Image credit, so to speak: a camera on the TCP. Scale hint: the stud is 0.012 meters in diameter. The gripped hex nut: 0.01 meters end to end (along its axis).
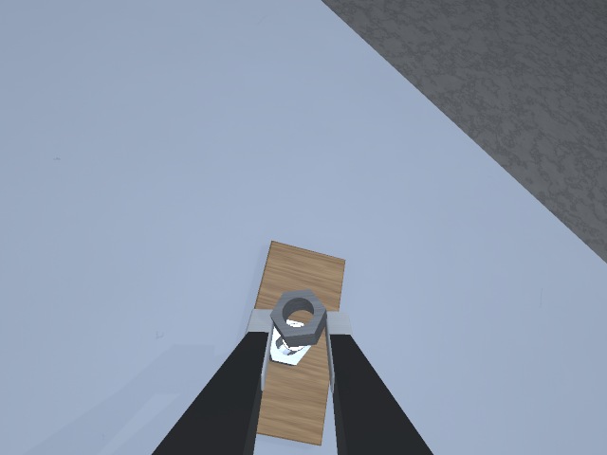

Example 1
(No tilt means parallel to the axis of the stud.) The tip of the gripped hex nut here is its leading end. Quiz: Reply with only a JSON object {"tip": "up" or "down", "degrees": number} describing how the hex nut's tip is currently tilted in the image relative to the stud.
{"tip": "down", "degrees": 17}
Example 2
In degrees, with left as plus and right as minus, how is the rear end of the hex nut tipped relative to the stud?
+18°
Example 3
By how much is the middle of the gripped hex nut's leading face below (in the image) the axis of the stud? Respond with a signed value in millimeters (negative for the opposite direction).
-4.0
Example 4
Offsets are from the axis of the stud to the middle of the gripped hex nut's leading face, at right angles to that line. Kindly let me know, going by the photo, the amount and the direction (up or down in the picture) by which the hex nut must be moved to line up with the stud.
Down, 4.0 mm
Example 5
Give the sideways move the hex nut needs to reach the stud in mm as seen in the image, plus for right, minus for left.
-0.7 mm
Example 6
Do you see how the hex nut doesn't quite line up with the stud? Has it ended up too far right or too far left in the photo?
It's ended up too far right.
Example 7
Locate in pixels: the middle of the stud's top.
(294, 336)
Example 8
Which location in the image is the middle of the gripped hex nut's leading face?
(301, 323)
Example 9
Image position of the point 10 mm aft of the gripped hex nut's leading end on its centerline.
(298, 311)
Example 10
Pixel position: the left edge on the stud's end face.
(281, 336)
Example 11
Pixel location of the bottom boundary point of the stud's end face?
(294, 351)
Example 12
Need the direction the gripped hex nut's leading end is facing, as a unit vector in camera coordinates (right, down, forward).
[0.11, 0.68, 0.72]
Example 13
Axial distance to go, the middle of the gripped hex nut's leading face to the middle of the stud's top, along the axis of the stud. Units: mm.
Can't tell exactly when looking along the axis: probably 3 to 19 mm. A look from the side would help.
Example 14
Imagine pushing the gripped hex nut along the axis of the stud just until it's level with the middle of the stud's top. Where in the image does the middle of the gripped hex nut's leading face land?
(296, 327)
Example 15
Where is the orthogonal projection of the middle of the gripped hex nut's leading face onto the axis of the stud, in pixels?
(299, 334)
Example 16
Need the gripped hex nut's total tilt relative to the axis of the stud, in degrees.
26°
